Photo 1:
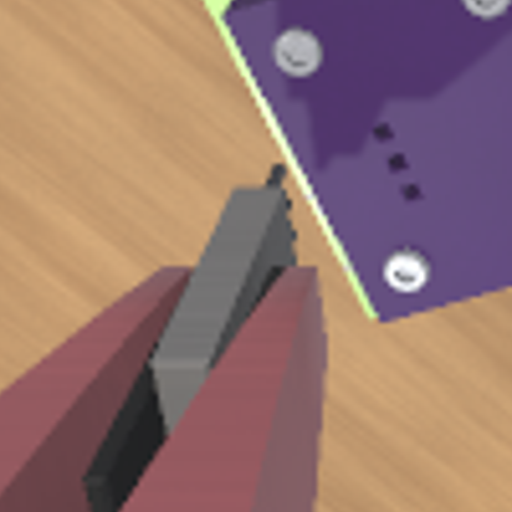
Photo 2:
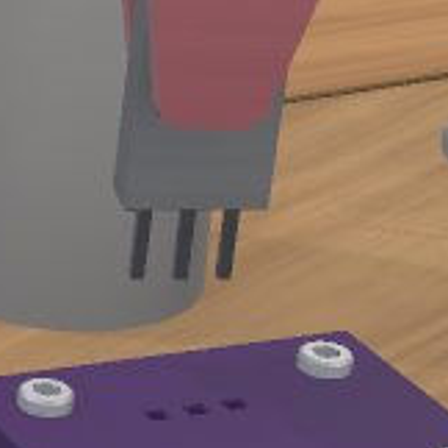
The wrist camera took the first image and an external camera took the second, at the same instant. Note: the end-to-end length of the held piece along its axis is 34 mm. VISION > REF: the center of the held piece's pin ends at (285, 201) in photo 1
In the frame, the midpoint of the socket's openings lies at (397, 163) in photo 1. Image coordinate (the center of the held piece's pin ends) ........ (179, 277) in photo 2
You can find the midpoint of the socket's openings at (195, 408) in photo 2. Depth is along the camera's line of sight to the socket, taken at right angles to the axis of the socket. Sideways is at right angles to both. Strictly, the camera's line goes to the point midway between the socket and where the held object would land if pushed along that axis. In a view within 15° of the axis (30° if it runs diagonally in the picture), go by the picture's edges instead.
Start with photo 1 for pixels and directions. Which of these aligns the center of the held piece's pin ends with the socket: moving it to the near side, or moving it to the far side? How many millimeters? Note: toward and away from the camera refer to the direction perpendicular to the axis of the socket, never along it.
Near side, 4.4 mm
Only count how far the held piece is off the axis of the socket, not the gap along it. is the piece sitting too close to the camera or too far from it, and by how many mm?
too far from the camera, 4.4 mm
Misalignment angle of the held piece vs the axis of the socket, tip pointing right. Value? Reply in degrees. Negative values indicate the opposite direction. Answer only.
-1
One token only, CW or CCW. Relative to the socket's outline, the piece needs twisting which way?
CCW
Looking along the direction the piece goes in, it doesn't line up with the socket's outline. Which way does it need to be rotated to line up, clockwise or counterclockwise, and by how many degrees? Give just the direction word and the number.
counterclockwise 18
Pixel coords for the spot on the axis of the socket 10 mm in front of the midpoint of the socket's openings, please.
(379, 213)
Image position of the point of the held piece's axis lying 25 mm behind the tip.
(220, 355)
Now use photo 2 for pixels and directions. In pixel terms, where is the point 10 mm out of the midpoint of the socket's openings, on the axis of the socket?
(214, 294)
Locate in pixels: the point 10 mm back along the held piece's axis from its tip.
(194, 162)
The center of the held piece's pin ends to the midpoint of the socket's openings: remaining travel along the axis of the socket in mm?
7.0 mm
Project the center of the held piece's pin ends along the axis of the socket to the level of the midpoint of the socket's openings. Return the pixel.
(167, 355)
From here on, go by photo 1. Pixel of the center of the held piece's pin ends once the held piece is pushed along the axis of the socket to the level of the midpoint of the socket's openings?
(301, 166)
